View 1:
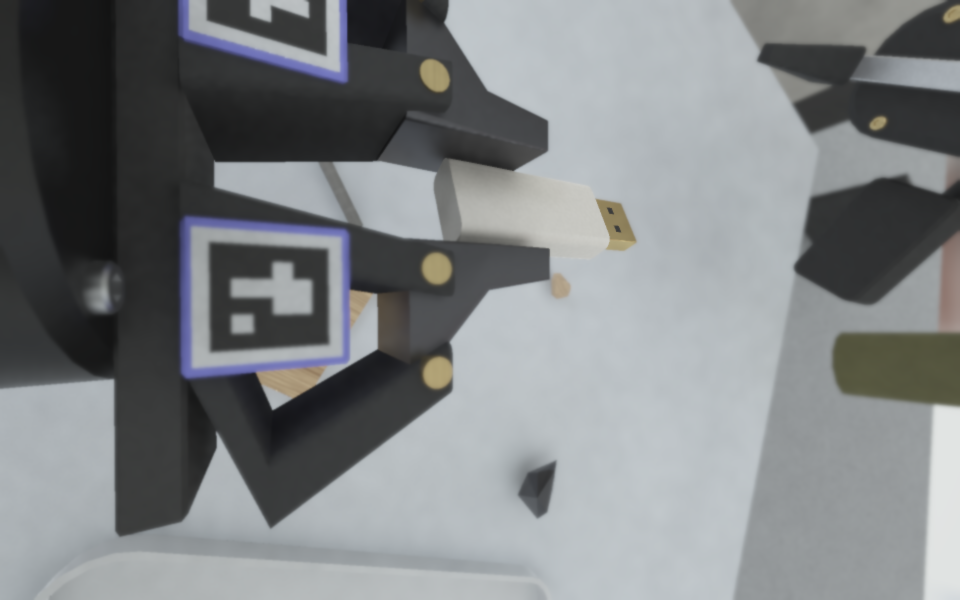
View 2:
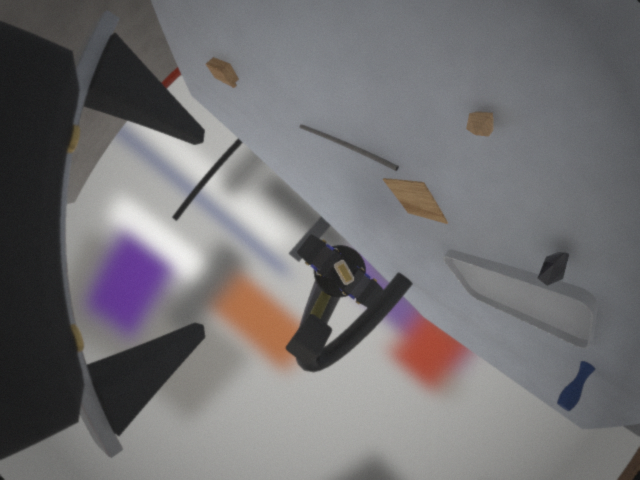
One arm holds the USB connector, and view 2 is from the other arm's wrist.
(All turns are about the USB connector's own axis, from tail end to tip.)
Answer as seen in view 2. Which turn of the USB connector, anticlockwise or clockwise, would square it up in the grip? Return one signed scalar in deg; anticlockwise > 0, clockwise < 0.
+23

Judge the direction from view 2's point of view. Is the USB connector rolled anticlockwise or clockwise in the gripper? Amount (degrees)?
23 degrees clockwise

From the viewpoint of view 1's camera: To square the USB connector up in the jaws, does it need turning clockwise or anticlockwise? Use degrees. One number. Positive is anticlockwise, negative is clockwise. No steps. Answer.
-23

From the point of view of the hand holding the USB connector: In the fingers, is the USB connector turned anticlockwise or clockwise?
Anticlockwise
